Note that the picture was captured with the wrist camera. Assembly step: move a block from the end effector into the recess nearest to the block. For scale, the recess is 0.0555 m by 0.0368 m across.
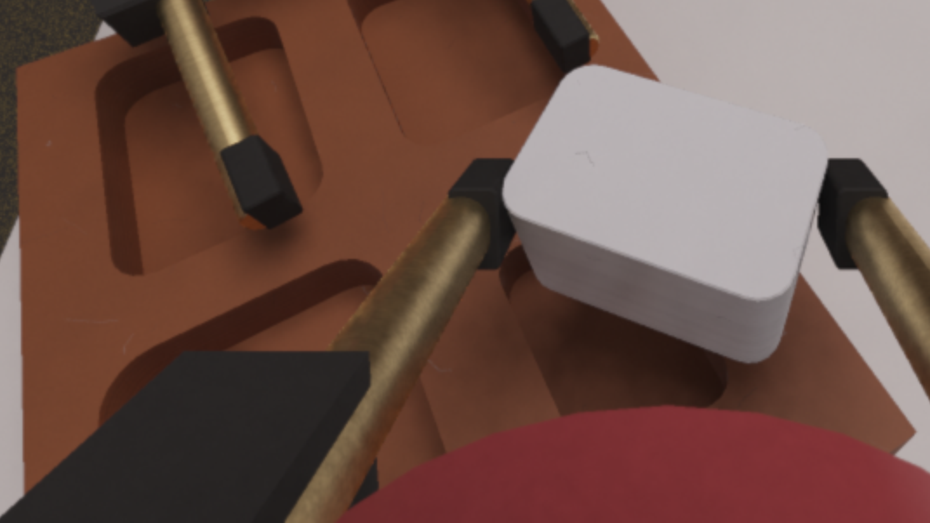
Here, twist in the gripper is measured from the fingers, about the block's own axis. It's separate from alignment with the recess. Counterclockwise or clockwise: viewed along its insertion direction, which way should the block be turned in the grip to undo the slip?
It should be turned counterclockwise in the grip.
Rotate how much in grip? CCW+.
+21°
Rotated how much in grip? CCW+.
-21°
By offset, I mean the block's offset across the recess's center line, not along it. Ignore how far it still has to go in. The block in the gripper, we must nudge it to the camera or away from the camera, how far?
To the camera, 7 mm.
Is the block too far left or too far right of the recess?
right
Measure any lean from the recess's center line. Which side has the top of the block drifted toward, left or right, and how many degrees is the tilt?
Left, 2°
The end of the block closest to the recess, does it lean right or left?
It leans right.
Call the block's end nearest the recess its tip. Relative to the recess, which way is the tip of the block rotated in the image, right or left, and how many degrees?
Right, 2 degrees
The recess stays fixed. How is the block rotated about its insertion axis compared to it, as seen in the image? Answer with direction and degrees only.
counterclockwise 39 degrees
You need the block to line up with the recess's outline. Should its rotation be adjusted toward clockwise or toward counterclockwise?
It should be adjusted toward clockwise.
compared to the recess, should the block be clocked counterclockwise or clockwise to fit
clockwise
